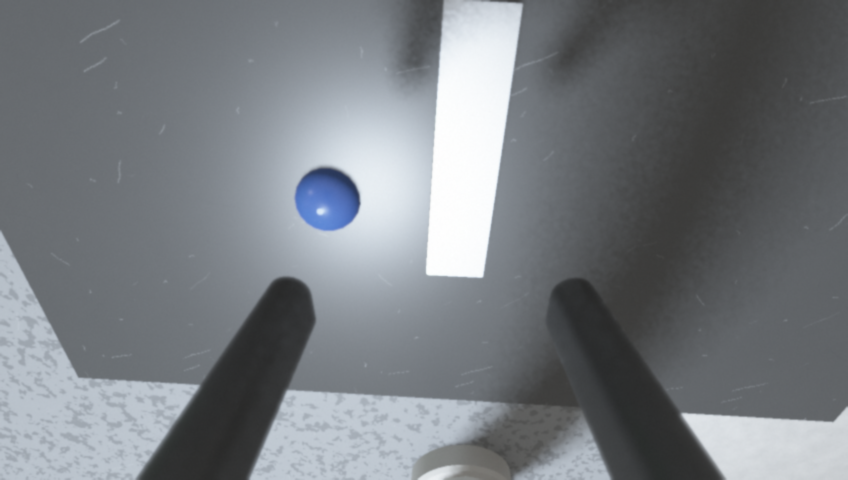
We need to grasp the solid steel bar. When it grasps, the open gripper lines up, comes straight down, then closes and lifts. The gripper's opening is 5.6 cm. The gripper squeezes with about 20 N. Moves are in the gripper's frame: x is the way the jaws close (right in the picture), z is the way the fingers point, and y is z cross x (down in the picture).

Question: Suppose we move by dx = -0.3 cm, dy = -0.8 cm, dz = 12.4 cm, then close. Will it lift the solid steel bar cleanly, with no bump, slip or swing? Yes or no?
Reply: No

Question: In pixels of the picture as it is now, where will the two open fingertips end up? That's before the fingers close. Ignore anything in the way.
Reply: (372, 148) and (476, 147)

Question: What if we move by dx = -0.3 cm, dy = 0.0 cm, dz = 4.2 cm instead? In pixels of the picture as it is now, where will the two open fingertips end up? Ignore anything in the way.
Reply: (341, 228) and (503, 228)

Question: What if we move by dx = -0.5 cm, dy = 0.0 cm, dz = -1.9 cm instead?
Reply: (260, 364) and (547, 366)

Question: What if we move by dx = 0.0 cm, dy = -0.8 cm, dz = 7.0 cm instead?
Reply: (361, 181) and (500, 181)

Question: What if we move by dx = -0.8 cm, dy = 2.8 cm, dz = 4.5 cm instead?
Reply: (337, 290) and (481, 291)

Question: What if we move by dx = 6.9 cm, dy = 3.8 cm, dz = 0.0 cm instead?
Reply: (571, 411) and (769, 413)

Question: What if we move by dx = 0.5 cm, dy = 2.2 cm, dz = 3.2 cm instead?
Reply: (365, 296) and (526, 297)

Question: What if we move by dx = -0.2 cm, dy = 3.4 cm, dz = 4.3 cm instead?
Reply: (352, 306) and (496, 306)

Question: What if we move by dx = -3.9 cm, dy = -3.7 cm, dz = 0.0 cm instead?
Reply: (90, 151) and (373, 150)
